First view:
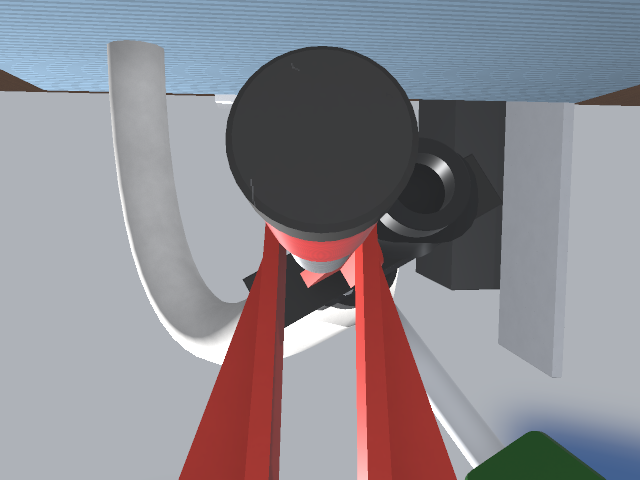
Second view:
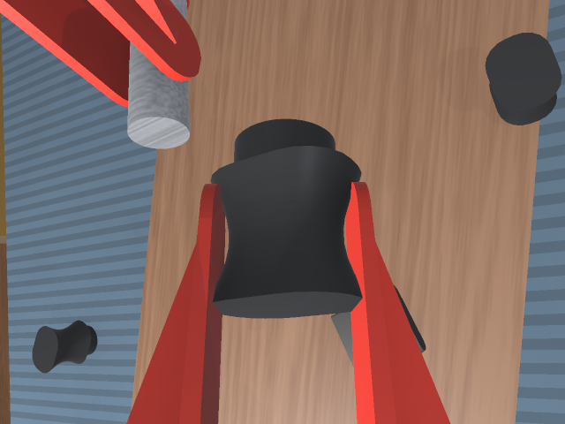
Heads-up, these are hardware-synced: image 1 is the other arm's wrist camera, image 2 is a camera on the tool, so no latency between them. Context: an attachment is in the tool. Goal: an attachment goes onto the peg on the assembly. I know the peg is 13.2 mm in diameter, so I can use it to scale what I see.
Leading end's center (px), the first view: [423, 183]
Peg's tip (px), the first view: [320, 242]
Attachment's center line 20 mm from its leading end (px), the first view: [403, 204]
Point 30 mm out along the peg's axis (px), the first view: [320, 255]
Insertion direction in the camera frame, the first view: [0.00, -0.12, -0.99]
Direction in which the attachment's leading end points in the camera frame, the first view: [0.07, -0.17, -0.98]
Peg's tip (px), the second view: [159, 133]
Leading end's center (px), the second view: [284, 146]
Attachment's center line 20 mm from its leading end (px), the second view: [285, 233]
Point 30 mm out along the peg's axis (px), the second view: [158, 267]
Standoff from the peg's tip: 5.3 mm
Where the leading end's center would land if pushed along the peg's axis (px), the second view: [282, 124]
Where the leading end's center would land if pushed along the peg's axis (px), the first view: [428, 177]

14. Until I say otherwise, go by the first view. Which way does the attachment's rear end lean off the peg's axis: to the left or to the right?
Left

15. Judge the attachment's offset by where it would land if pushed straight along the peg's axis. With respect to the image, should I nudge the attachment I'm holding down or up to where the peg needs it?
down

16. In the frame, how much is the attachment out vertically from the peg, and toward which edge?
14.0 mm, toward the top edge

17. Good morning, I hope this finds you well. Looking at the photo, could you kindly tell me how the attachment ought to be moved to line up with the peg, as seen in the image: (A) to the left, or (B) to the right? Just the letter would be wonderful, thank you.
A

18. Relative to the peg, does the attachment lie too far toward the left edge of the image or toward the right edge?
It lies too far toward the right edge.

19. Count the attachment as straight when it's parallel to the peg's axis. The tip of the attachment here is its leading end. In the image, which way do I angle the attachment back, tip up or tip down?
Tip down

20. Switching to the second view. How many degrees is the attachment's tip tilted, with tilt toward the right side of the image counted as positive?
5°

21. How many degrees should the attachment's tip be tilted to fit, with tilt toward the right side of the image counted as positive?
-5°
